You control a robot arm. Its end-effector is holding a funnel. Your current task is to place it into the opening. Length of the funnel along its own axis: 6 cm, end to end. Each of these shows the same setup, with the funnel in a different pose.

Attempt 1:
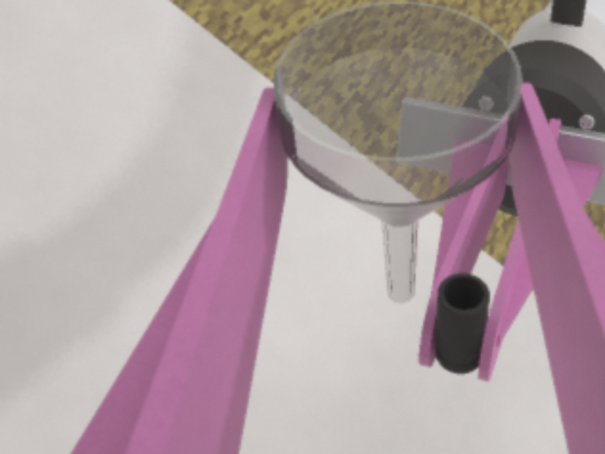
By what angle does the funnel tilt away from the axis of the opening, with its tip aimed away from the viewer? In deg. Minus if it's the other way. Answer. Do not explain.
0
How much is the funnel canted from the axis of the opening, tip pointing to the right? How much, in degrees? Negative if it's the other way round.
0
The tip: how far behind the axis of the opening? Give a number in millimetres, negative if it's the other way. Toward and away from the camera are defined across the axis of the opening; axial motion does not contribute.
-1.3
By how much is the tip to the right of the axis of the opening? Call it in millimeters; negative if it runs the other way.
-13.2
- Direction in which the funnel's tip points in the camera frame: [0.01, 0.72, 0.69]

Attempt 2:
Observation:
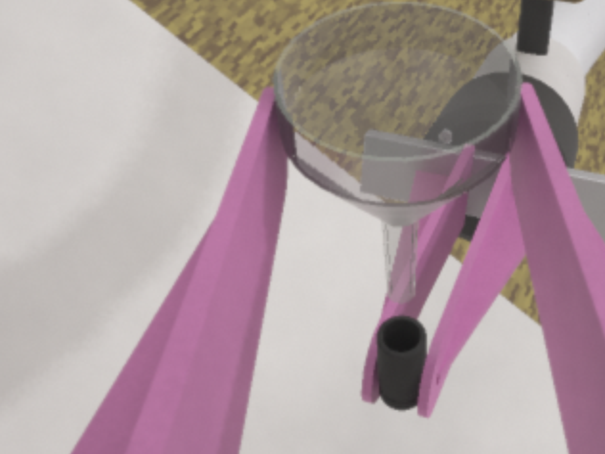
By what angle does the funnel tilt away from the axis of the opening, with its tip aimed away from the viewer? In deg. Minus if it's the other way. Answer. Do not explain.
0
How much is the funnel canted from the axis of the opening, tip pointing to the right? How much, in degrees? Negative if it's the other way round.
0
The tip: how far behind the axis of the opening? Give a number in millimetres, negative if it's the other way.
0.0
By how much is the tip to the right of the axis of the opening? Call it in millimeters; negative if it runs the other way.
0.0
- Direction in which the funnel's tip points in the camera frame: [0.01, 0.72, 0.69]

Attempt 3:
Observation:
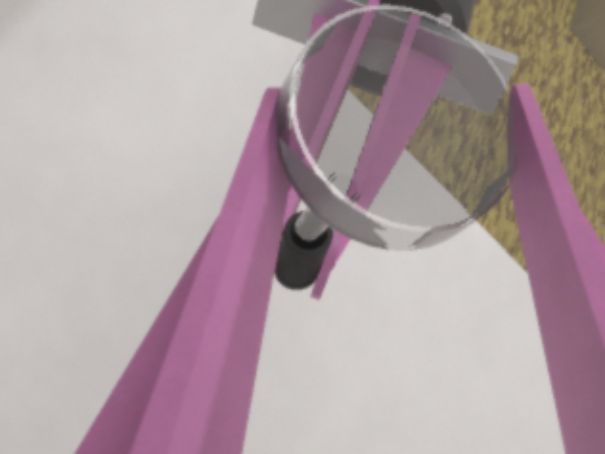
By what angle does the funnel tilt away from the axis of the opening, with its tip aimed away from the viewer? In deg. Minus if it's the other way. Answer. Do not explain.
2
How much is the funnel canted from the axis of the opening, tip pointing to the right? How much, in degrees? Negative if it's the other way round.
-10
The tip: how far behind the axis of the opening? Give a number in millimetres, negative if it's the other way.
-1.9
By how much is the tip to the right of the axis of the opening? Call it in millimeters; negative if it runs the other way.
-0.5
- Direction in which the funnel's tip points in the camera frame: [-0.37, 0.40, 0.84]

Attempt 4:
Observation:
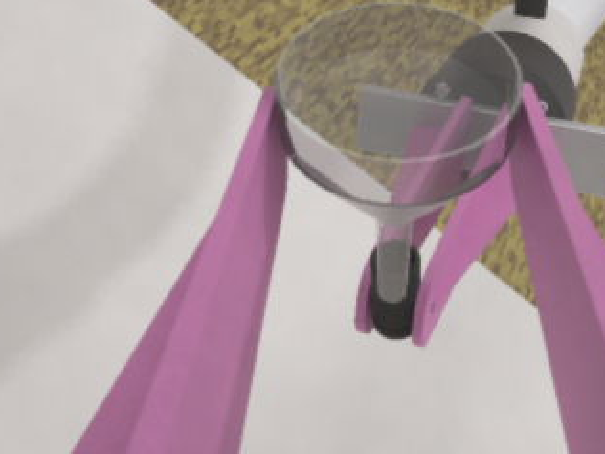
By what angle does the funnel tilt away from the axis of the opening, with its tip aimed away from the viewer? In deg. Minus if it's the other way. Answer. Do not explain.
1
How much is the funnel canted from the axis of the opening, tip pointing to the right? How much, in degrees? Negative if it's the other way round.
-2
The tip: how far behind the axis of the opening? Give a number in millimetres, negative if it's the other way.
-9.3
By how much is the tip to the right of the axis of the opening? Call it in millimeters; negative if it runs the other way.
-0.9
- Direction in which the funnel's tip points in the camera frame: [-0.03, 0.72, 0.69]

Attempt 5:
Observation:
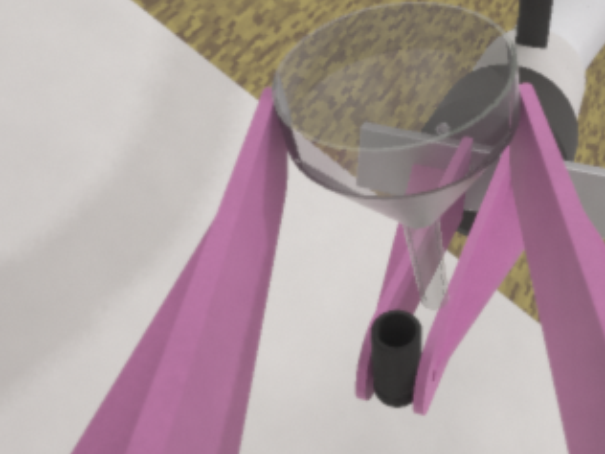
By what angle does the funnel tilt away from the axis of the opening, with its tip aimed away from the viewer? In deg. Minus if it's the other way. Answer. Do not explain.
-3
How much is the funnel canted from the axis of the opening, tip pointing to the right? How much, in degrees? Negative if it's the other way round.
8
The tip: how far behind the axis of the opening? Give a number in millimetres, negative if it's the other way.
0.3
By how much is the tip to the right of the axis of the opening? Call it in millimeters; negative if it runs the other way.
8.2
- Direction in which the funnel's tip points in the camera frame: [0.14, 0.75, 0.65]

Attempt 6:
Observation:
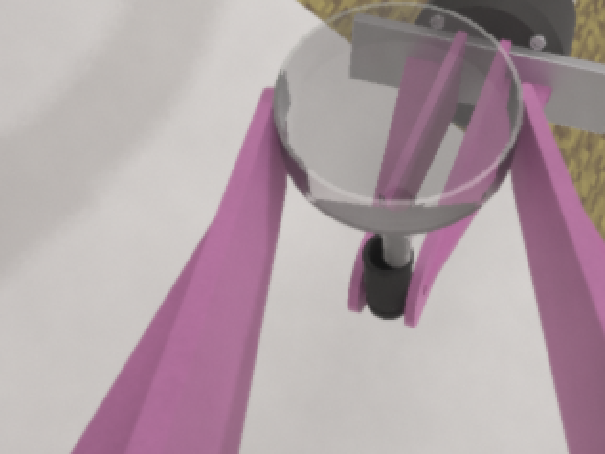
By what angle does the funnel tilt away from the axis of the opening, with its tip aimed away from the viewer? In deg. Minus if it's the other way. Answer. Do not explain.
3
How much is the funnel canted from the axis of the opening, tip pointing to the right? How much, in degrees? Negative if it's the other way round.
-1
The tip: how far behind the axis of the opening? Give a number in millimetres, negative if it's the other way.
-0.9
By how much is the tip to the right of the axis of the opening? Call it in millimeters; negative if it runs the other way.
2.1
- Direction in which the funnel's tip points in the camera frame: [-0.01, 0.55, 0.84]
